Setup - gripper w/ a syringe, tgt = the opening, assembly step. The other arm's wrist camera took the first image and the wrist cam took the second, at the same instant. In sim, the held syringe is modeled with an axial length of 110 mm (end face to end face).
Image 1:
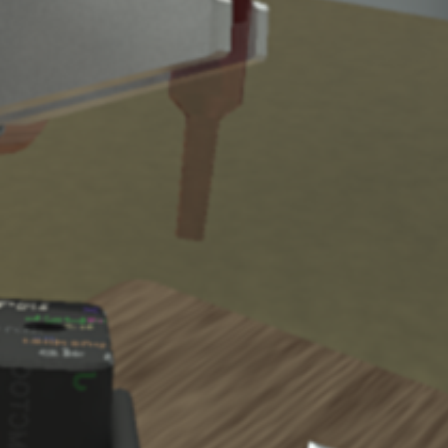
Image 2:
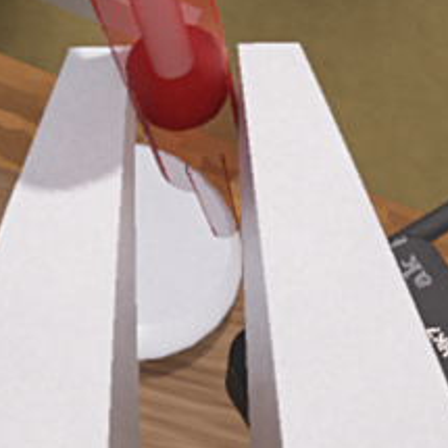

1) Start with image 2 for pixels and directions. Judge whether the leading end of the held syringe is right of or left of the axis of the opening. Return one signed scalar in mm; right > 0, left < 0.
-24.3
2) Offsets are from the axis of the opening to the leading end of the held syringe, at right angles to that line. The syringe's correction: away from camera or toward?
Toward the camera.
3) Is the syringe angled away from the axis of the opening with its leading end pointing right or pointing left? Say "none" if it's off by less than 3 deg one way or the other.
right
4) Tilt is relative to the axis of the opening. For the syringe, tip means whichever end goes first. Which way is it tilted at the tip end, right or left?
right
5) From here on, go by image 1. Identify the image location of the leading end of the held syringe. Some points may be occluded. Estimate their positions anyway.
(189, 239)
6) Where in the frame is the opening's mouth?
(45, 326)
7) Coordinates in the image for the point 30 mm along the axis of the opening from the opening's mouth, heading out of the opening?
(53, 124)
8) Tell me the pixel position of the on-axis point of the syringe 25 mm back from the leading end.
(206, 84)
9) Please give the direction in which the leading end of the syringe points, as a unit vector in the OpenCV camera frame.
[-0.13, 0.98, -0.16]
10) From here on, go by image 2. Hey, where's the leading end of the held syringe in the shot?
(224, 226)
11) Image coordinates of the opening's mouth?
(353, 329)
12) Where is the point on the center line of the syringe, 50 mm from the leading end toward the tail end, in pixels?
(158, 15)
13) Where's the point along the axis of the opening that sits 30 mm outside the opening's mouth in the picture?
(394, 258)
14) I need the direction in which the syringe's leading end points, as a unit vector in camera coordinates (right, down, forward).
[0.15, 0.61, 0.78]
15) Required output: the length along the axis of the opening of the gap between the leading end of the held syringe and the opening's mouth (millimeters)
12.2 mm
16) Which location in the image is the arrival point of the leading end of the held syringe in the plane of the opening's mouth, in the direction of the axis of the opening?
(222, 256)
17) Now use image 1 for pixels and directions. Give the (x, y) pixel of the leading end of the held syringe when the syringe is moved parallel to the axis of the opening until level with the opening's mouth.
(186, 317)
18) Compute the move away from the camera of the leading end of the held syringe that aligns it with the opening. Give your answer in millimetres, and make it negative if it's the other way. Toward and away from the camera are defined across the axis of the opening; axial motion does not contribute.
-12.9
